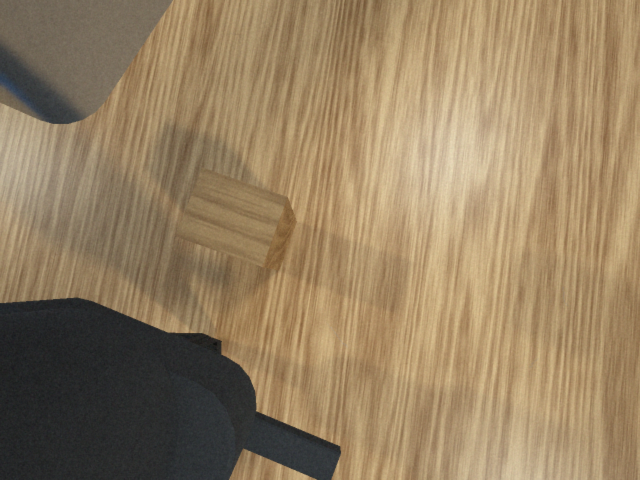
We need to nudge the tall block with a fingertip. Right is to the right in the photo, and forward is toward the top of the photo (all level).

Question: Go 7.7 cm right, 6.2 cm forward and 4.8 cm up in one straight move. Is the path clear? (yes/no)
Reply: no
